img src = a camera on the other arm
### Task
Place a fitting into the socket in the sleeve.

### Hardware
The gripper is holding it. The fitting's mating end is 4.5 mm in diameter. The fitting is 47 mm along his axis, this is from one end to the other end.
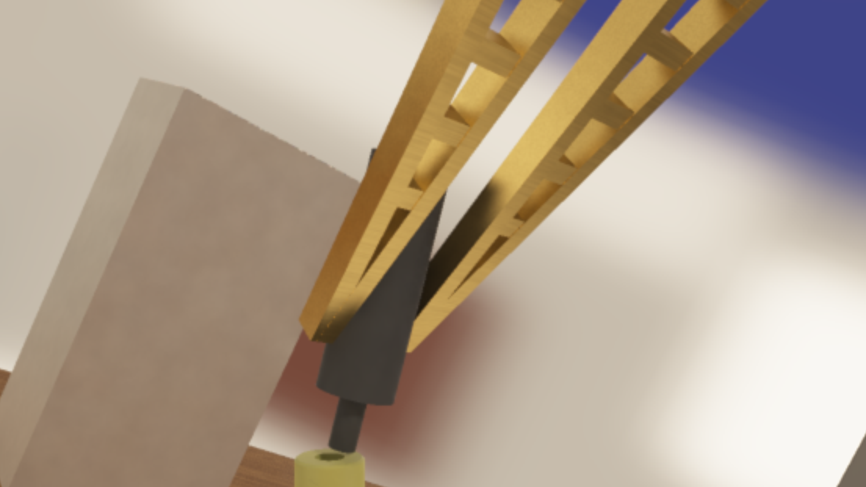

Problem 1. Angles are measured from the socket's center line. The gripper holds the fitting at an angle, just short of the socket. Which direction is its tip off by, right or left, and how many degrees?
Left, 14 degrees
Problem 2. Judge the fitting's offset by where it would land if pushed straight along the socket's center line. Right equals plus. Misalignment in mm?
2 mm
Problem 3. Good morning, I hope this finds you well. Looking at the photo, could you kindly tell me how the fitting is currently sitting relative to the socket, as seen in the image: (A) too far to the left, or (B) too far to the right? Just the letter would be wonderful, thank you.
B
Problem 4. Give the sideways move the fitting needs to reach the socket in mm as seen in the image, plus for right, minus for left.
-2 mm
